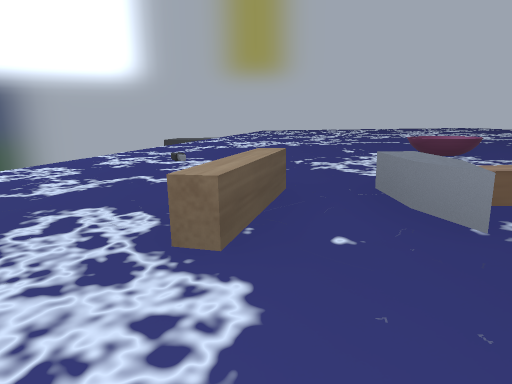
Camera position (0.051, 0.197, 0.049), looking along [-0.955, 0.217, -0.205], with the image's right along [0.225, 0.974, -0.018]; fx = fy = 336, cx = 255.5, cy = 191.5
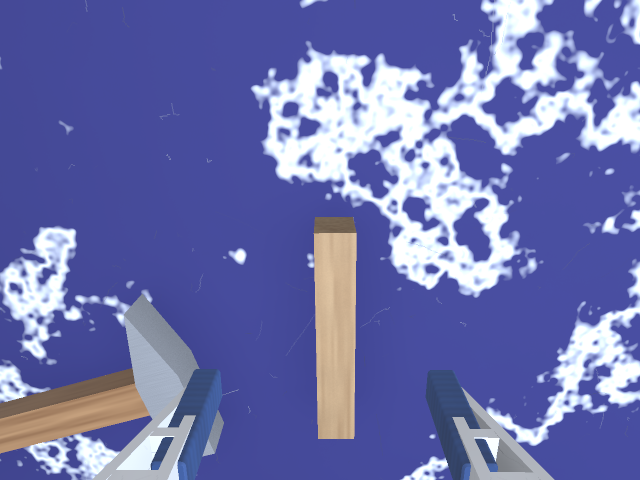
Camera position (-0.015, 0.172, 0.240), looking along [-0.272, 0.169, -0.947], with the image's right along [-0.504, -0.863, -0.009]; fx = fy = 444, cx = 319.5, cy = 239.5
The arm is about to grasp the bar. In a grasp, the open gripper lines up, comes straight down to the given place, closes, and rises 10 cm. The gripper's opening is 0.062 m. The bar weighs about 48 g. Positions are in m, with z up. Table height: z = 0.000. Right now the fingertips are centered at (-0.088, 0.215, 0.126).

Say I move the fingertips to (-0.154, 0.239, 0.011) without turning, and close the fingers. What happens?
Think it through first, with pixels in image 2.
Open fingertips: (291, 361) and (395, 361)
Their height above the table: 0.011 m
Way in: clear.
The fingers overlap it by 0.018 m from their tips.
Width at the pads: 0.021 m
Once gripped, the pads press on it head-on.
Weight: about 48 g
Center of mass: (335, 330), 0.023 m horizontally from the middle of where it's gripped
The pads can hold that.
Answer: It's held firmly, and lifts cleanly.
